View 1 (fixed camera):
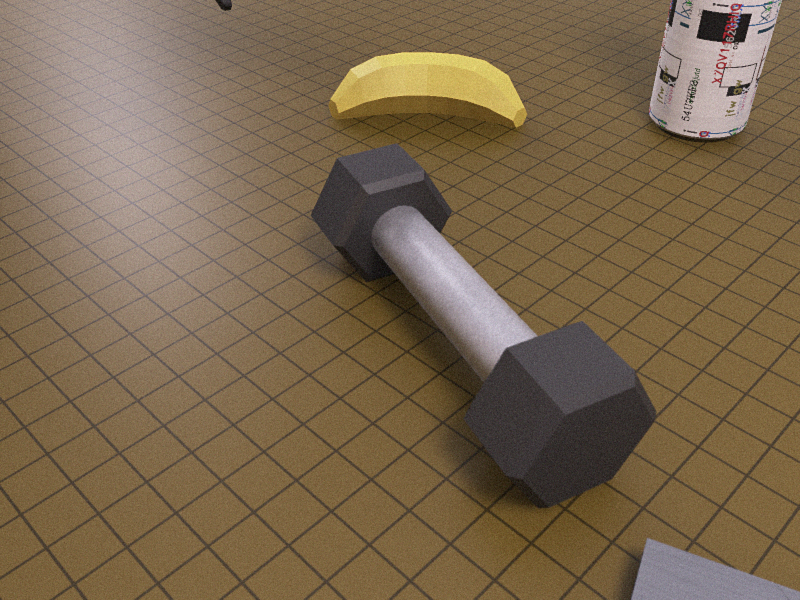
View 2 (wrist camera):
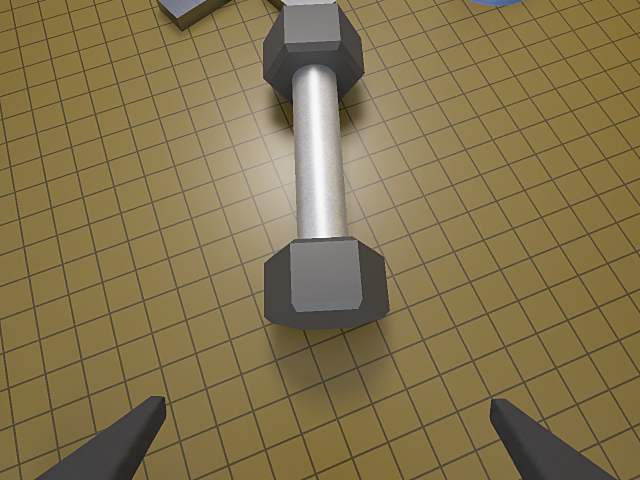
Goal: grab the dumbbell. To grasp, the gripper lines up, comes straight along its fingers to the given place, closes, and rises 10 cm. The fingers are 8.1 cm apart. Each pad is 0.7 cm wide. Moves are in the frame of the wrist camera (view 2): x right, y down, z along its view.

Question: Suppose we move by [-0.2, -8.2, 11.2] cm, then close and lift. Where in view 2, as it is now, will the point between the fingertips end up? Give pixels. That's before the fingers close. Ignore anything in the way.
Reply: [320, 159]

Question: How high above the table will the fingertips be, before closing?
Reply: 2.6 cm

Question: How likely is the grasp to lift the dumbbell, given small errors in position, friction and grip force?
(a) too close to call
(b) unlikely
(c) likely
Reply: c

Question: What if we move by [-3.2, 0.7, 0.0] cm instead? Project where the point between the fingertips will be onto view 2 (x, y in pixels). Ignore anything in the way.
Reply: [199, 434]

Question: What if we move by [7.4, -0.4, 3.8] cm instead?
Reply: [544, 352]

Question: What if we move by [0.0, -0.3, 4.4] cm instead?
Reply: [325, 351]

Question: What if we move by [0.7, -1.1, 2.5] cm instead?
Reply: [348, 340]
